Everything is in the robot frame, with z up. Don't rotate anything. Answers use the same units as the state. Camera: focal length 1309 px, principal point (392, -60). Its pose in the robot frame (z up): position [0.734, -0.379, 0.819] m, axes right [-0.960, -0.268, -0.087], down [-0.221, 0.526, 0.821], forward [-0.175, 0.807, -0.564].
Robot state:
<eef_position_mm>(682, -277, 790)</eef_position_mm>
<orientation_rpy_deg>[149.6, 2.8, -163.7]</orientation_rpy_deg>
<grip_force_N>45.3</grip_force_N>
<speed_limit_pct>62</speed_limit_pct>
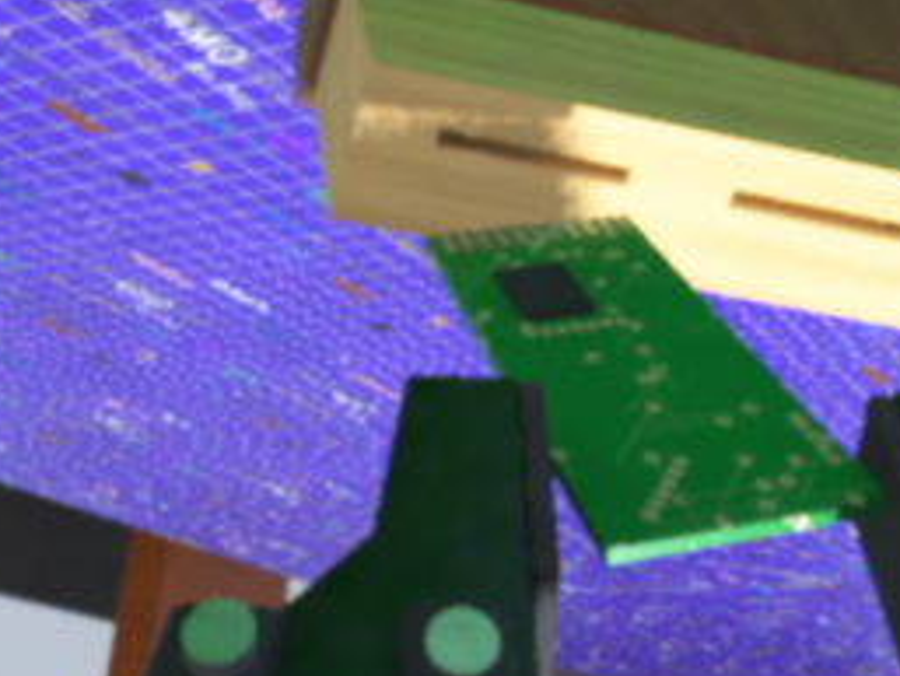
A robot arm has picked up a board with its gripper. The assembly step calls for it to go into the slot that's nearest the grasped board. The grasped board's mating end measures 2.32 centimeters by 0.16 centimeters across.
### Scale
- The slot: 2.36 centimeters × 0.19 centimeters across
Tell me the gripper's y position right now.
-277 mm
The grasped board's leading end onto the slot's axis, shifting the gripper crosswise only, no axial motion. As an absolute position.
(679, -279, 788)
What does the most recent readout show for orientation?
[149.6, 2.8, -163.7]
